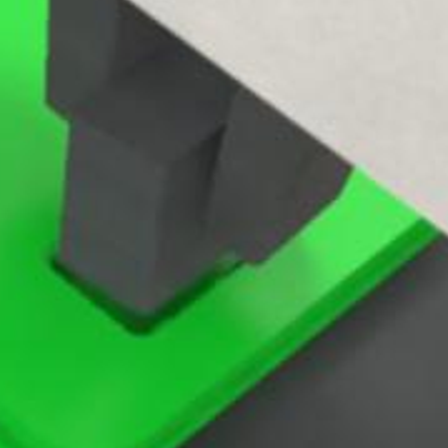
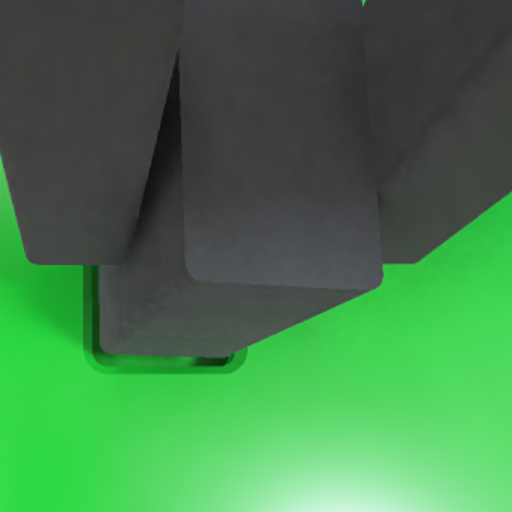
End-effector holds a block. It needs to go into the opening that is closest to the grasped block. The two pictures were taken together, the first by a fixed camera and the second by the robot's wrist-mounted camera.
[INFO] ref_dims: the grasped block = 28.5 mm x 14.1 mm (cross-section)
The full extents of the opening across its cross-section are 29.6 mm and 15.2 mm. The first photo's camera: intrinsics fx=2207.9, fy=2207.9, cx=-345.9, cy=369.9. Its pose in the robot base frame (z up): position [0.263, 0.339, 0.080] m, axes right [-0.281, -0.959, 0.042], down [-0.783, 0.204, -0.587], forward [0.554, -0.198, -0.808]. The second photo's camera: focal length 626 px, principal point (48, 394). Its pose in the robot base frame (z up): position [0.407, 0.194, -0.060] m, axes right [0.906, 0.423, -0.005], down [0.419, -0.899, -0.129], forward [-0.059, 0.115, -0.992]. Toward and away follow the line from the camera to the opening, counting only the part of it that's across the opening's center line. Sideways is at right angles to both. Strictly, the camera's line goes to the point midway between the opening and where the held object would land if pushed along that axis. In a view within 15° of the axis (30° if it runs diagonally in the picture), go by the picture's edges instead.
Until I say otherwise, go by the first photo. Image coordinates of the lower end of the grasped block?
(177, 227)
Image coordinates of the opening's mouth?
(173, 233)
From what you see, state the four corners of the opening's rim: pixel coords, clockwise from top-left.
(45, 256), (205, 139), (299, 211), (140, 334)
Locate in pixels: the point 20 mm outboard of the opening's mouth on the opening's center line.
(214, 121)
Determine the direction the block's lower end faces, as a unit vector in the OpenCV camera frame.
[0.07, 0.67, 0.73]
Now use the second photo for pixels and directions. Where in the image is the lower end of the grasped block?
(163, 223)
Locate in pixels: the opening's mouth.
(162, 229)
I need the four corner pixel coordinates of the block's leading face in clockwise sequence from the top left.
(96, 92), (221, 104), (231, 358), (99, 353)
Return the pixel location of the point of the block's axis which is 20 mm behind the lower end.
(254, 114)
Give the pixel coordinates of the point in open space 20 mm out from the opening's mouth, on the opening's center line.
(208, 126)
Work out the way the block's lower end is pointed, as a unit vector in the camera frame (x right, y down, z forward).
[-0.16, 0.14, 0.98]
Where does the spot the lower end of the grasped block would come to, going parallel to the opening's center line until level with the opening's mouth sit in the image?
(161, 228)
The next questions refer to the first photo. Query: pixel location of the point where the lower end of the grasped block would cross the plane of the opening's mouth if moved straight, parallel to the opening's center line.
(174, 234)
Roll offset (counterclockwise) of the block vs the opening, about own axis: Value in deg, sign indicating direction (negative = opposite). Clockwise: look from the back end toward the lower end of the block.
0
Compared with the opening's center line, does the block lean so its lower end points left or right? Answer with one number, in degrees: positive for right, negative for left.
9
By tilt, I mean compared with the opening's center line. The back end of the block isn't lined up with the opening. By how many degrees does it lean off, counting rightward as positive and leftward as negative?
-9°
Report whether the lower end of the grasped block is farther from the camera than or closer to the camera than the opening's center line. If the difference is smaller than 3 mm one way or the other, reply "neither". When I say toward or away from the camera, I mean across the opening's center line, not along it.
neither
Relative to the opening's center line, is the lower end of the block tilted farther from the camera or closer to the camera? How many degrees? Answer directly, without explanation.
closer, 4°
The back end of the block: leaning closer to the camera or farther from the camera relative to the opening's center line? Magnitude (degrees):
farther, 4°
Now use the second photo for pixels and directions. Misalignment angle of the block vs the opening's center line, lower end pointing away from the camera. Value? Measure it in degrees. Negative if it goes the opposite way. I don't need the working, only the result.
-4
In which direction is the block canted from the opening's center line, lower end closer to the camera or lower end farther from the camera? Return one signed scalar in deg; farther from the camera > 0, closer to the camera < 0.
-4
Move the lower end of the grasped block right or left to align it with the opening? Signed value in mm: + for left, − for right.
-0.2
